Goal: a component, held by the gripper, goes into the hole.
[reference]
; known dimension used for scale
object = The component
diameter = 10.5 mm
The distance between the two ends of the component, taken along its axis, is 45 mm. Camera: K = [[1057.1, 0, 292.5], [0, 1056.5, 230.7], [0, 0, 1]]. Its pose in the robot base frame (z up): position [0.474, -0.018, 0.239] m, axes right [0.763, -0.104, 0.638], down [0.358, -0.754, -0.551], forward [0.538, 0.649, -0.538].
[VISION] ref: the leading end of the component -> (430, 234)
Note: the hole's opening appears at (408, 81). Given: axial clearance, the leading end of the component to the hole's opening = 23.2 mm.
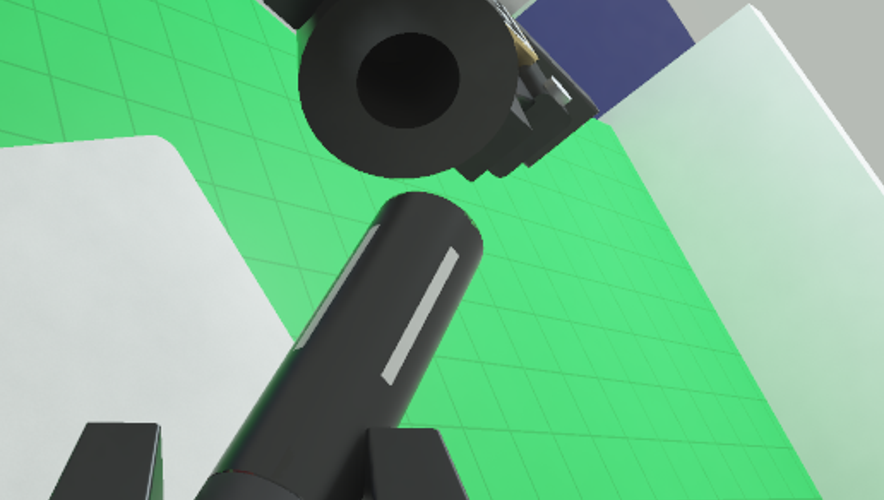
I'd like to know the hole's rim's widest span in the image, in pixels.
104

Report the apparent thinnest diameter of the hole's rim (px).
95

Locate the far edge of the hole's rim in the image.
(419, 127)

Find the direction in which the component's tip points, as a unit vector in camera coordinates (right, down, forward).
[0.43, -0.59, 0.68]

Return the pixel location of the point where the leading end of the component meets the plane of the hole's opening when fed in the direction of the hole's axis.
(405, 129)

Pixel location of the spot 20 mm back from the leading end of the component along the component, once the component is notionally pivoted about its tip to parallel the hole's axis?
(461, 368)

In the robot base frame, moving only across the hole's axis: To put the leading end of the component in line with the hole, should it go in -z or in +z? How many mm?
4.2 mm +z

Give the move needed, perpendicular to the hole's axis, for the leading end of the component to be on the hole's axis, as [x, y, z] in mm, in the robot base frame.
[-3.3, 1.8, 4.2]

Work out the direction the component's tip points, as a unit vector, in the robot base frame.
[0.48, 0.85, 0.23]

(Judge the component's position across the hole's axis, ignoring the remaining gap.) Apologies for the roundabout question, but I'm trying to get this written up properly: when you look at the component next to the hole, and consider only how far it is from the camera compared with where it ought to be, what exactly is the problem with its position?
It's too far from the camera

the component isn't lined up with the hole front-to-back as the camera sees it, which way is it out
back, away from the camera

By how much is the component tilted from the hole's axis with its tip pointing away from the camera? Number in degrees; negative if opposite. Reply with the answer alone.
-3

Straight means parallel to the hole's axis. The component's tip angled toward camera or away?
toward

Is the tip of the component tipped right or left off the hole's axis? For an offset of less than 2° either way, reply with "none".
Right

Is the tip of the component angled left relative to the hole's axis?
No

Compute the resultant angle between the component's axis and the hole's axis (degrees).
28
